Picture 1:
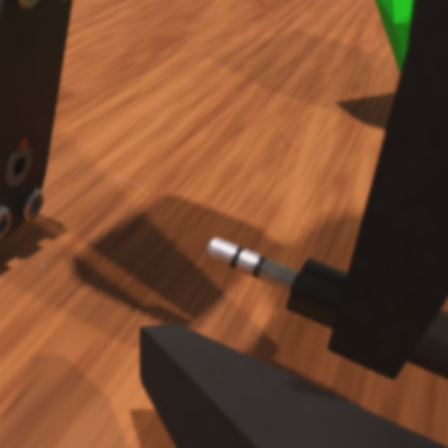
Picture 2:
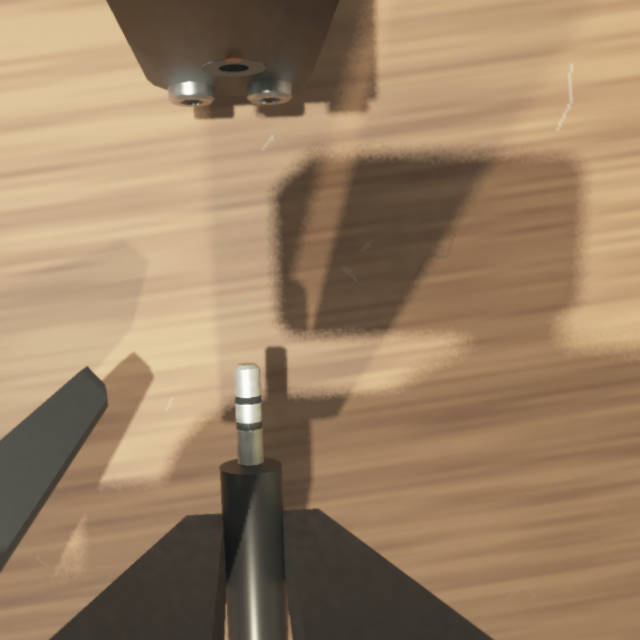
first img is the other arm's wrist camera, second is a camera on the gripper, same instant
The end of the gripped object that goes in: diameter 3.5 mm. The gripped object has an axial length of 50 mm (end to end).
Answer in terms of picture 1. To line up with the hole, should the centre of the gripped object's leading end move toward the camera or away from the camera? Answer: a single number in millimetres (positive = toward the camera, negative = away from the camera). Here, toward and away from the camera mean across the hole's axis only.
0.0
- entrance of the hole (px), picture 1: (19, 166)
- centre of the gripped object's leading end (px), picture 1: (209, 246)
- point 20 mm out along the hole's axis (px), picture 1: (113, 206)
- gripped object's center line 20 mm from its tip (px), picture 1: (339, 300)
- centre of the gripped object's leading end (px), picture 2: (246, 364)
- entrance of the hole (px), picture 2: (233, 67)
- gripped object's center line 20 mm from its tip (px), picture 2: (252, 507)
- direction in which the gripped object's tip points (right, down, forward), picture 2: [-0.04, -0.99, -0.16]
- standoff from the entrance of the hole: 37.4 mm
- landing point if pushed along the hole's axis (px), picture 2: (233, 67)
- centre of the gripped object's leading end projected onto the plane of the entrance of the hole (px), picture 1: (19, 166)
